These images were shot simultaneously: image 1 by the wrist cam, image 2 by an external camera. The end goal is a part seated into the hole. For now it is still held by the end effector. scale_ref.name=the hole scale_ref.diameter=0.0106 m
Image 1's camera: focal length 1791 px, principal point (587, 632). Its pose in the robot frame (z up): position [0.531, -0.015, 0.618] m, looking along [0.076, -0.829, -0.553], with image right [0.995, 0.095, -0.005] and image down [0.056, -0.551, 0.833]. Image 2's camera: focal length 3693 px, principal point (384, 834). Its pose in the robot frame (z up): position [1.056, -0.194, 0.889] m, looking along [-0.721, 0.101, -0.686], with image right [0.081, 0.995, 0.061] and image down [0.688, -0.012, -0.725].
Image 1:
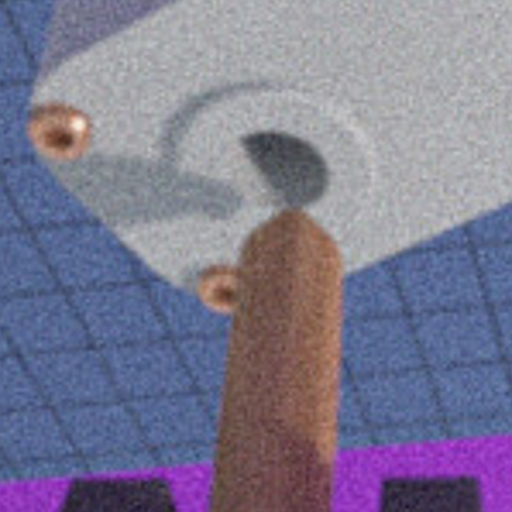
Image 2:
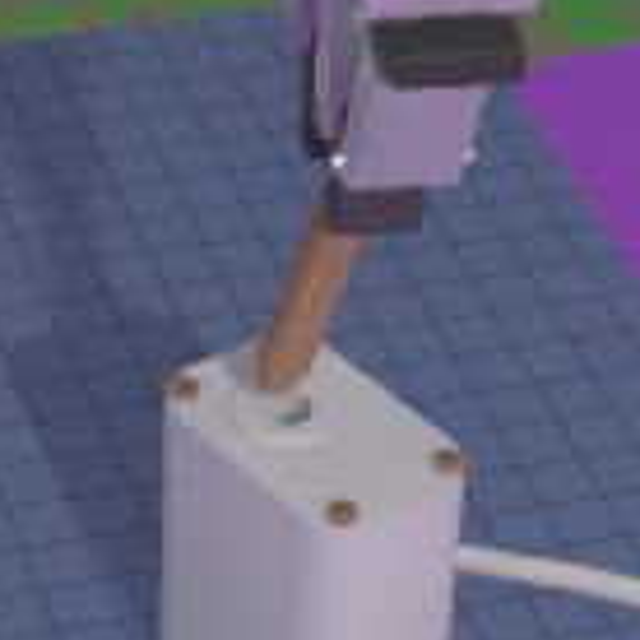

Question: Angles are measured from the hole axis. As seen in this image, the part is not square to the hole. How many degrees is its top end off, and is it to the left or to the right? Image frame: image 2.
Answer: 15 degrees, to the right
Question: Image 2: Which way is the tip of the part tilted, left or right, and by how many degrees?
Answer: Left, 15 degrees
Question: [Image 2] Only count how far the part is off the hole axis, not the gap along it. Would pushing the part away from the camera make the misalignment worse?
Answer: No
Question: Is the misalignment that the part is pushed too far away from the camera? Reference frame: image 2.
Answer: No
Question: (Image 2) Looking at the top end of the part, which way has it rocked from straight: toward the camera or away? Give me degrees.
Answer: Toward the camera, 2°
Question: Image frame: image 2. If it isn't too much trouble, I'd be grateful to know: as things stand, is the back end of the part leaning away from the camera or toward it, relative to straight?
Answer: Toward
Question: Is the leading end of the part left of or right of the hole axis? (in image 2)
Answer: left
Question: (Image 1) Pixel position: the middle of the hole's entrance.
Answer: (277, 171)
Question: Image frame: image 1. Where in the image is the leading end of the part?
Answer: (293, 232)
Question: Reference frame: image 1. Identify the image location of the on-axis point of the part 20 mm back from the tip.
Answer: (284, 341)
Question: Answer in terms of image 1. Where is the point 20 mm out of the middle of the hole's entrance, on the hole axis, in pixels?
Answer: (256, 317)
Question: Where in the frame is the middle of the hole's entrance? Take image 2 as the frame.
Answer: (284, 406)
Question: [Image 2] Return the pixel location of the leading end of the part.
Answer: (272, 387)
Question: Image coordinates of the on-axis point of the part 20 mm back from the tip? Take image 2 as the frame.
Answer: (306, 304)
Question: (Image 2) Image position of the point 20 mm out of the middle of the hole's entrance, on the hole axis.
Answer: (289, 317)
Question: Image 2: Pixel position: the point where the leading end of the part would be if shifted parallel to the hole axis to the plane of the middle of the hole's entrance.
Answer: (271, 413)
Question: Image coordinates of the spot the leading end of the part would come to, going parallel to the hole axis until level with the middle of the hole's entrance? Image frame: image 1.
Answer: (298, 192)
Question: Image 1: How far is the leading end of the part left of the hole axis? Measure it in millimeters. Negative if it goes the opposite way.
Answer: -2.4
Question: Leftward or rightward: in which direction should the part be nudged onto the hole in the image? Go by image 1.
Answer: Leftward
